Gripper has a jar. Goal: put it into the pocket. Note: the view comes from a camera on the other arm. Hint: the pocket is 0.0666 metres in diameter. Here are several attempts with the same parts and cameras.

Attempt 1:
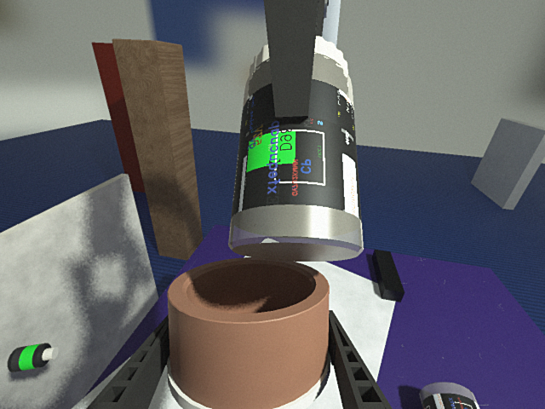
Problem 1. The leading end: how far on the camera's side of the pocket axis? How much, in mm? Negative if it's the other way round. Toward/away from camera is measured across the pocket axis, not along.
12.1

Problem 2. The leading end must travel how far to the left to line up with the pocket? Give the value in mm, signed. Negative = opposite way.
22.5

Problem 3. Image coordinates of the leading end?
x=294, y=254

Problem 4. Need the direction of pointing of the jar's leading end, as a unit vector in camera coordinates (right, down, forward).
[-0.05, 0.95, -0.32]

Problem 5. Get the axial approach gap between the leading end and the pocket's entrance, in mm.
17.8

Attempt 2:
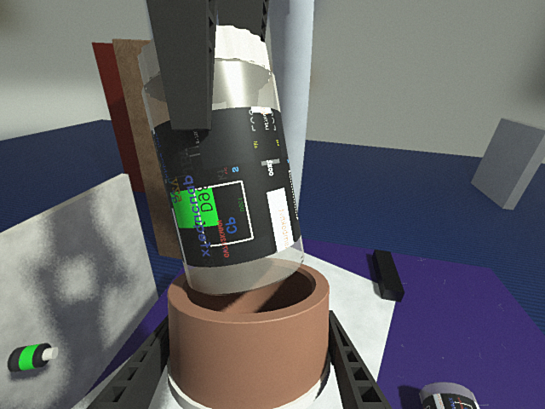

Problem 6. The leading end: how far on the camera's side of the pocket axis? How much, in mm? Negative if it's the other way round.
-4.4

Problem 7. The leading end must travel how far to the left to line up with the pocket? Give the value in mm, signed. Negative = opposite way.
-1.5

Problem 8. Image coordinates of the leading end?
x=247, y=267

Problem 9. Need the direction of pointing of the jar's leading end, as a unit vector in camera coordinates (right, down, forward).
[0.18, 0.97, 0.15]

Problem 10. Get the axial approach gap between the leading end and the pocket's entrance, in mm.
5.7

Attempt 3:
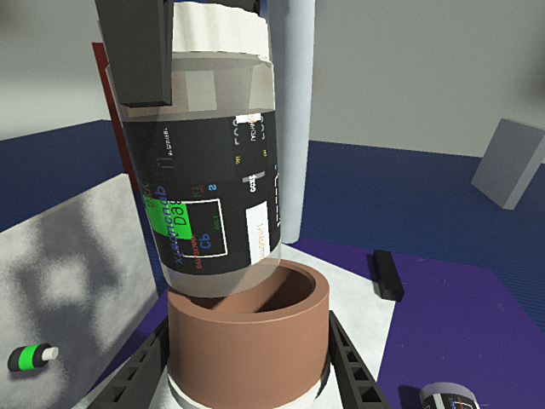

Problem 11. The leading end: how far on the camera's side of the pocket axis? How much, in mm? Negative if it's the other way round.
-9.0

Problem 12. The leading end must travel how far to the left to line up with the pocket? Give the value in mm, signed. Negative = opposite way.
-14.0

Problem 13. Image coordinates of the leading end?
x=225, y=258

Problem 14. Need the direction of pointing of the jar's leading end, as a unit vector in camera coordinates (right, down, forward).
[0.05, 0.91, 0.41]

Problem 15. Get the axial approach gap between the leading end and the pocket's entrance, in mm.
10.0

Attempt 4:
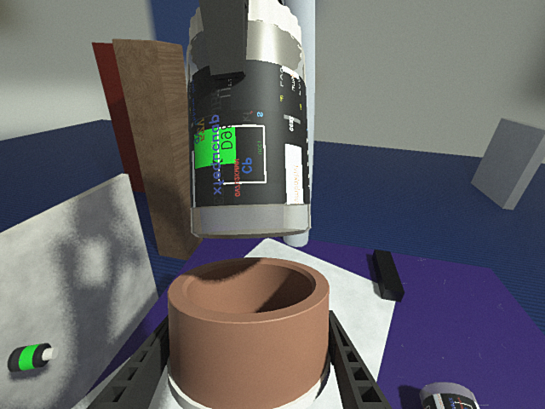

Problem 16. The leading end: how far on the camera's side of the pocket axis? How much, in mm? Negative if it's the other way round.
-4.5

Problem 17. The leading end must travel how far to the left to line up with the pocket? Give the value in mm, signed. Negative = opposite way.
1.1

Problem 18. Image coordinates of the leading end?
x=252, y=232

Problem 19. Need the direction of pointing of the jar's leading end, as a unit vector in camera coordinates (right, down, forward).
[0.03, 1.00, -0.02]

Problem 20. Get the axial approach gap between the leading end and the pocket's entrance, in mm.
25.3

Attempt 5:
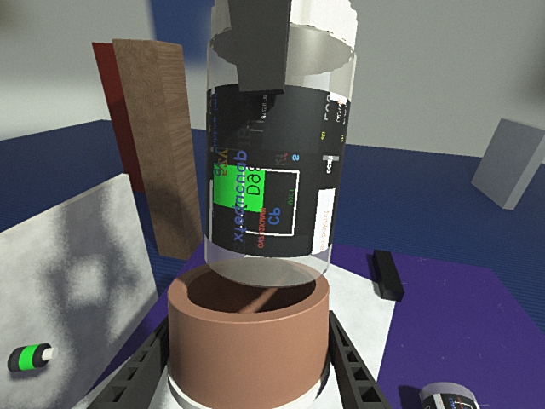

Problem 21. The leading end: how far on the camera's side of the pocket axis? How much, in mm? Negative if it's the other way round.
2.8

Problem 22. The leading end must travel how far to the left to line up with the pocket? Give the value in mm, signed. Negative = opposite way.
9.0

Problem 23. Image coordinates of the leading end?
x=267, y=257

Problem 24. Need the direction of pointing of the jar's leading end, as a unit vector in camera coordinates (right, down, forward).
[-0.07, 0.97, 0.22]

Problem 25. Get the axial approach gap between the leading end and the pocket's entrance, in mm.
13.4
